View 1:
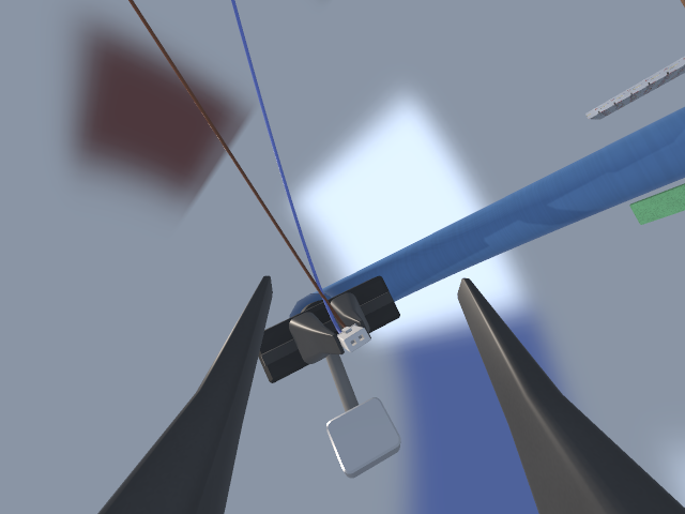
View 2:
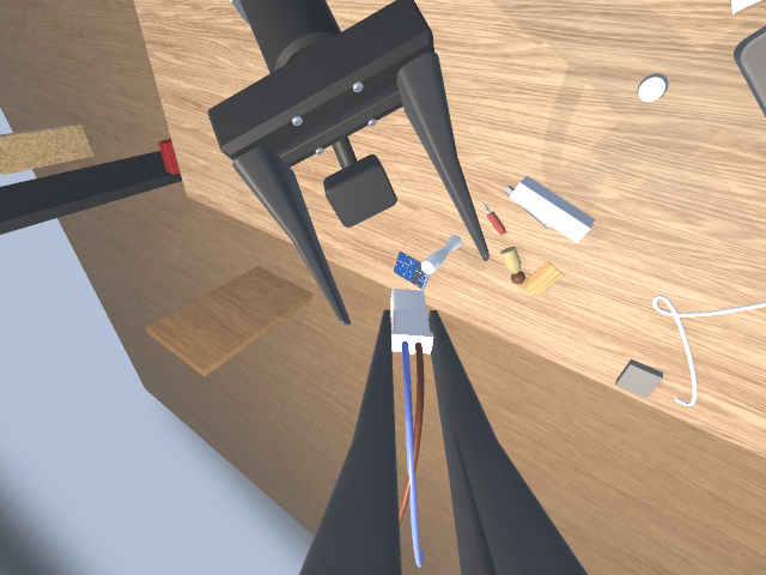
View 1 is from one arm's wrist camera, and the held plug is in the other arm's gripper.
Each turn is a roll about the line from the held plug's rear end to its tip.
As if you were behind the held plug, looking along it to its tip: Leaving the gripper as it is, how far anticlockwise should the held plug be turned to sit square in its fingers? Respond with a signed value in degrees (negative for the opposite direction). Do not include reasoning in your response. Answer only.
+5
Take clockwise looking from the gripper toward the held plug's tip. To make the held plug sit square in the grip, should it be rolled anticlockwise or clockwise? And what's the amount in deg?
Anticlockwise, 5°
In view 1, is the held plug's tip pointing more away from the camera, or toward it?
Toward
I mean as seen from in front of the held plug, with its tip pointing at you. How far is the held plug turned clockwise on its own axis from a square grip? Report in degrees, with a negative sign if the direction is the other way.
-5
